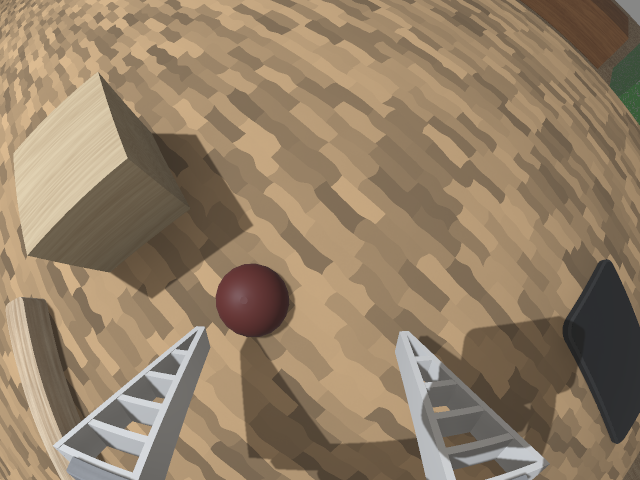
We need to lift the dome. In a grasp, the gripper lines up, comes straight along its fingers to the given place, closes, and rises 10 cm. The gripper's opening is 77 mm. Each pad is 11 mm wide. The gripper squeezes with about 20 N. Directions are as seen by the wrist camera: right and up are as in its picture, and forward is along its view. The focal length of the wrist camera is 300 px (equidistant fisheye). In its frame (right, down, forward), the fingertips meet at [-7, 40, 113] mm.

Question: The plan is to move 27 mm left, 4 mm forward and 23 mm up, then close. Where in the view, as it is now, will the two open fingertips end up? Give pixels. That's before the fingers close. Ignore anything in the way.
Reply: [153, 279] and [329, 286]

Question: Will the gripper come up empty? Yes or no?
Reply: Yes
